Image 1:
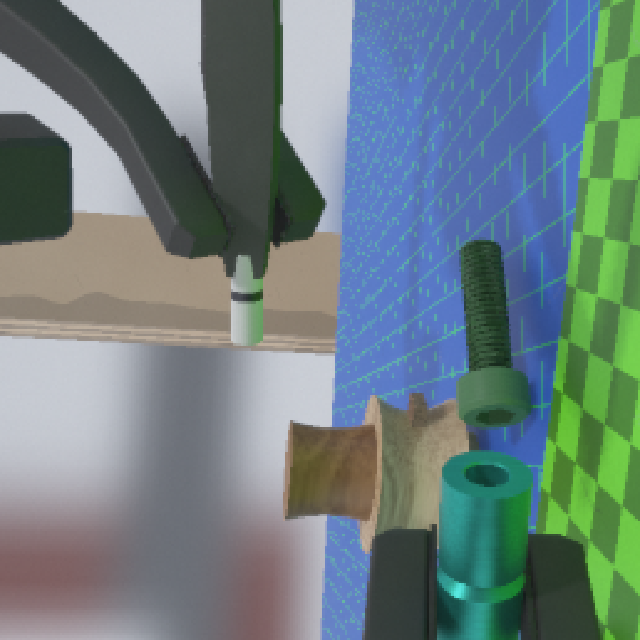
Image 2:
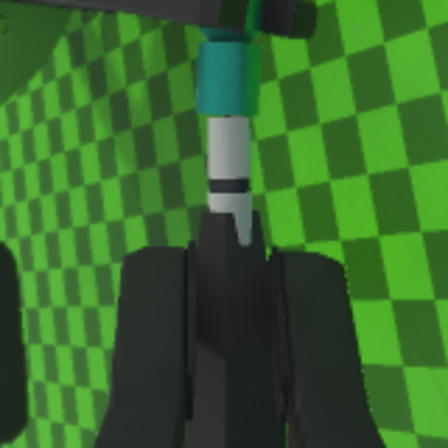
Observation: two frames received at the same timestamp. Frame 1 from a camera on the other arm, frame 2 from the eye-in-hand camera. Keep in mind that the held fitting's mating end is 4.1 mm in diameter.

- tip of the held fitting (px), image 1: [247, 340]
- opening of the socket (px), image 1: [487, 473]
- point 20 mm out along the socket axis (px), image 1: [500, 276]
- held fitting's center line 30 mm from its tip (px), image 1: [245, 104]
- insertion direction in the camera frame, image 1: [-0.03, 0.94, 0.34]
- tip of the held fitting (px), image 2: [228, 117]
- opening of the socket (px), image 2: [227, 114]
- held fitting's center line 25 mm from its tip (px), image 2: [233, 389]
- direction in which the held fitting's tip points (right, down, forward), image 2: [-0.01, -0.98, 0.18]
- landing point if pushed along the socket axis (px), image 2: [228, 114]
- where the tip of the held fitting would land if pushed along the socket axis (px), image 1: [247, 342]
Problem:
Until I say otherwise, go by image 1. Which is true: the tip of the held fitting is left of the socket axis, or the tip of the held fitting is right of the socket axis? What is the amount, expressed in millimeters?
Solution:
left, 26.5 mm
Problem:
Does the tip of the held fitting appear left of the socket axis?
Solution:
yes
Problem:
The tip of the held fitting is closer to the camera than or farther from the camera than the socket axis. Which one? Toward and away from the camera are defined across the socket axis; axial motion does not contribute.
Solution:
farther
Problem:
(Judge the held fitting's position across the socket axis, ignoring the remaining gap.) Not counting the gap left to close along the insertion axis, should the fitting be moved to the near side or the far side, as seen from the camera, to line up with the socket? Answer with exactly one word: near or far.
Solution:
near
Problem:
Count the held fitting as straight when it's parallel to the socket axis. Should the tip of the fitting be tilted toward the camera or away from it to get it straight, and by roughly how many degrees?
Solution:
Away from the camera, 3°
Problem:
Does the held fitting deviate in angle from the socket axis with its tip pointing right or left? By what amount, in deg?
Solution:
left, 1°
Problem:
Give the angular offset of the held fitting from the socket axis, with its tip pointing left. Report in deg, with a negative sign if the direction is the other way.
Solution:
1
